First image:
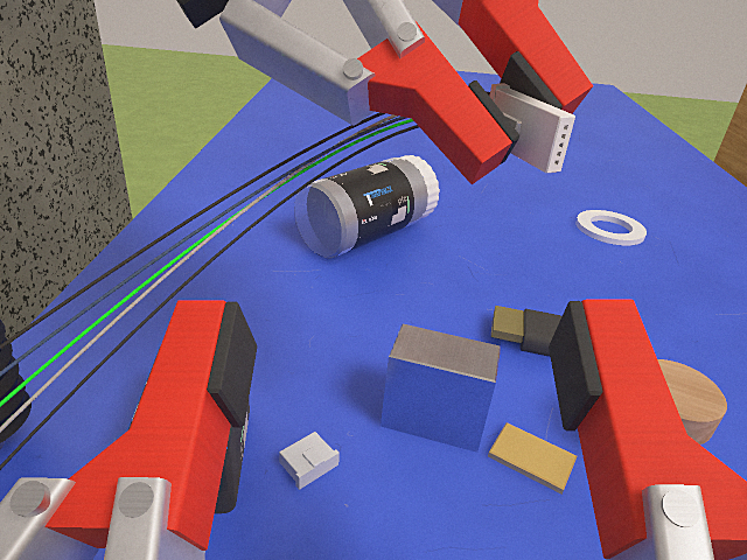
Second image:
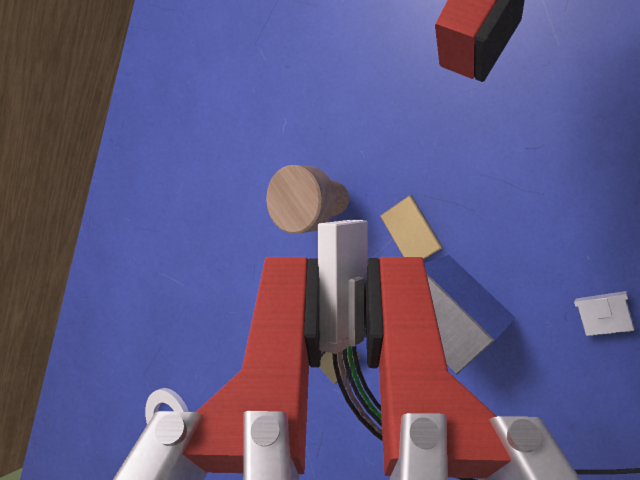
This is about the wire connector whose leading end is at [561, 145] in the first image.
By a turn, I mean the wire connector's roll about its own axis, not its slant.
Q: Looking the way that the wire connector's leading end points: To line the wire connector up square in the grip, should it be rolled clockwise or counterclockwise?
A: Clockwise
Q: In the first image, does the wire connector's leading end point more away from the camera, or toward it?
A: Toward
